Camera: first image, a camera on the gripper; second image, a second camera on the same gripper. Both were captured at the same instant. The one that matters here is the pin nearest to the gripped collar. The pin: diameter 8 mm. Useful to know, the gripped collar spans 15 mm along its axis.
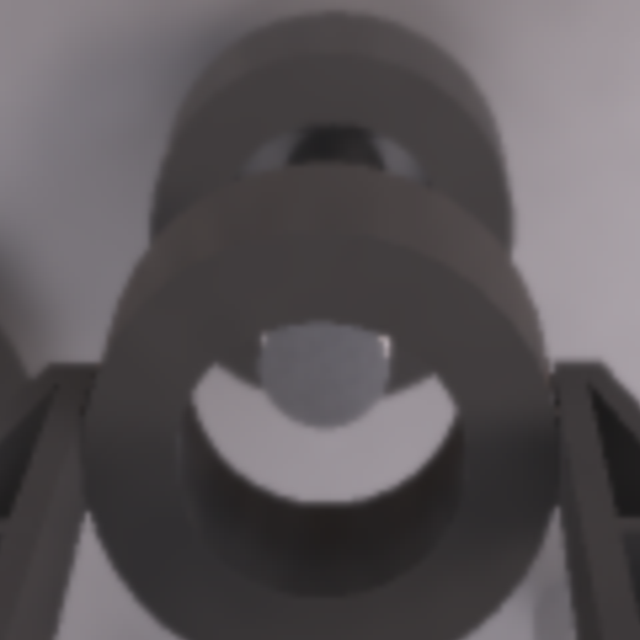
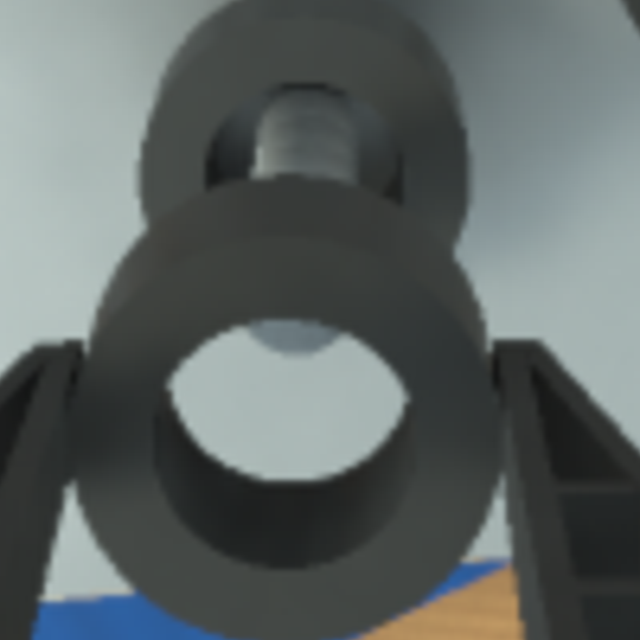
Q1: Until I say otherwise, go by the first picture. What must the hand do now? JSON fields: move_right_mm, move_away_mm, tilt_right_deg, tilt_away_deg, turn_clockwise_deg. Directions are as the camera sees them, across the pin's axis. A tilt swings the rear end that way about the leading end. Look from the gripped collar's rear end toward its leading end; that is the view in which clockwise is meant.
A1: {"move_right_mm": -0.2, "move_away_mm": 2.1, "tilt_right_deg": 0, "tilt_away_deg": 0, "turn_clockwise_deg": 0}
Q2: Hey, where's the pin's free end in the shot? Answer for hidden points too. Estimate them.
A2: (324, 367)
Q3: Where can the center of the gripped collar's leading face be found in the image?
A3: (326, 376)
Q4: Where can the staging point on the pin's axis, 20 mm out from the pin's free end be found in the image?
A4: (317, 479)
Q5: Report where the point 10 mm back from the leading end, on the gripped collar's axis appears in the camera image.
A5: (322, 432)
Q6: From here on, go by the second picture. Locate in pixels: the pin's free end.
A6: (296, 299)
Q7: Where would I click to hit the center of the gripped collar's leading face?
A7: (289, 367)
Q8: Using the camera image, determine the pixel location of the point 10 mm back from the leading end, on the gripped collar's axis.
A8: (286, 418)
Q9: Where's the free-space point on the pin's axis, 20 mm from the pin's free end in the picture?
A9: (289, 396)
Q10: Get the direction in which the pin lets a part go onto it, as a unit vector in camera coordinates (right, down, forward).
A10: [0.01, -0.30, 0.95]
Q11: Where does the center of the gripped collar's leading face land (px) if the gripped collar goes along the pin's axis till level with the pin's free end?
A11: (292, 328)
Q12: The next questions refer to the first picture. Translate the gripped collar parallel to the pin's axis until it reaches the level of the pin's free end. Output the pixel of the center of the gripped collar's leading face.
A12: (328, 334)
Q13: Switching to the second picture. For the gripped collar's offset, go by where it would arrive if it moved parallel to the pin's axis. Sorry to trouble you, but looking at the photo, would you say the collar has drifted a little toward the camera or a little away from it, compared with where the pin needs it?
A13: away
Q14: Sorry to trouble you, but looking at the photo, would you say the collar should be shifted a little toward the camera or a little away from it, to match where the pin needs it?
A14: toward
